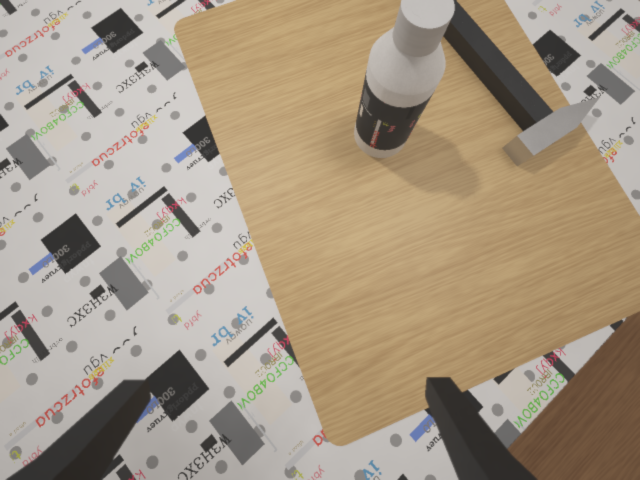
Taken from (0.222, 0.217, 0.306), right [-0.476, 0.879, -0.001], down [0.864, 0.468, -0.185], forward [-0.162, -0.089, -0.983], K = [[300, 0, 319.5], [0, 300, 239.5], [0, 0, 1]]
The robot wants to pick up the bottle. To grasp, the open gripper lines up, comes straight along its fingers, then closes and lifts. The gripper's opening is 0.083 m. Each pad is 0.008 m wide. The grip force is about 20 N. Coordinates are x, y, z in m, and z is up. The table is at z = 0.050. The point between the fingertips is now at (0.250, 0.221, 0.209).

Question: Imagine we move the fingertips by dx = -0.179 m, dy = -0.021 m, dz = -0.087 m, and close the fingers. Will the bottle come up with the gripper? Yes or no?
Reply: Yes

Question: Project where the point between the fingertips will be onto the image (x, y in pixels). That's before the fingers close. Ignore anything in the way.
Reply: (402, 88)
